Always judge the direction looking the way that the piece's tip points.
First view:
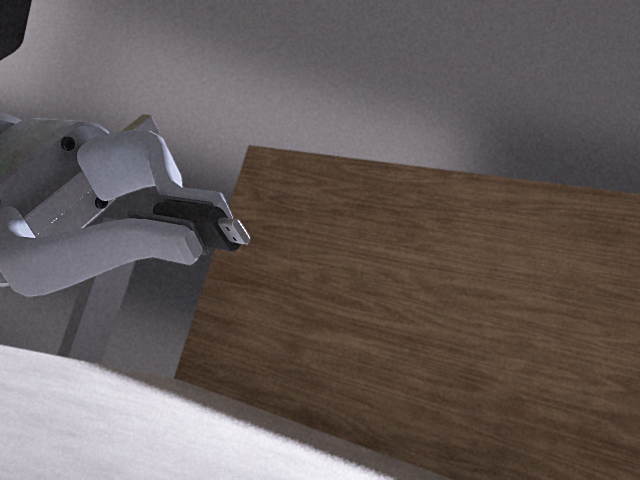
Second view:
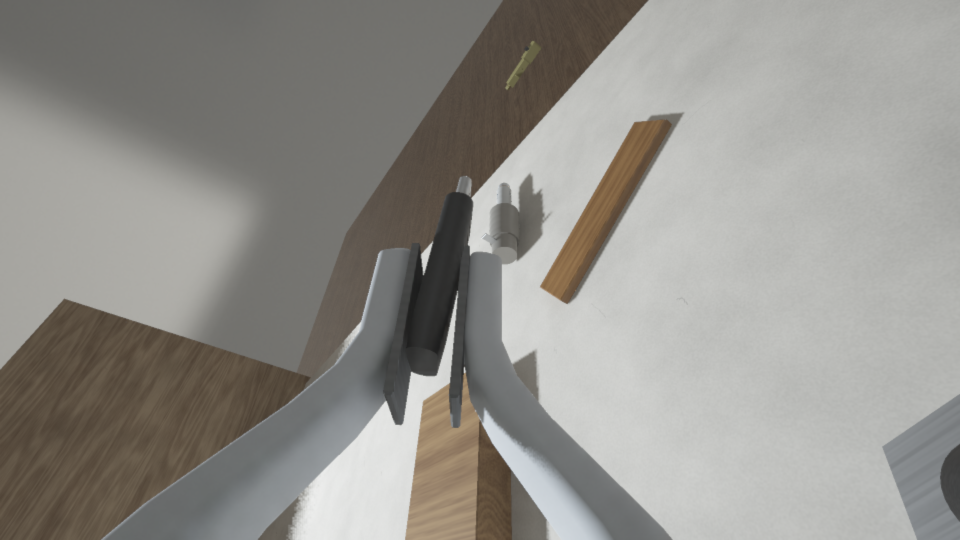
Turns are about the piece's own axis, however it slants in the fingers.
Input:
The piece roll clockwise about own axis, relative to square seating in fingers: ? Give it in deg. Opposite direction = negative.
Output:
4

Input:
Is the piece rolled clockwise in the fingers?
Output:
Yes
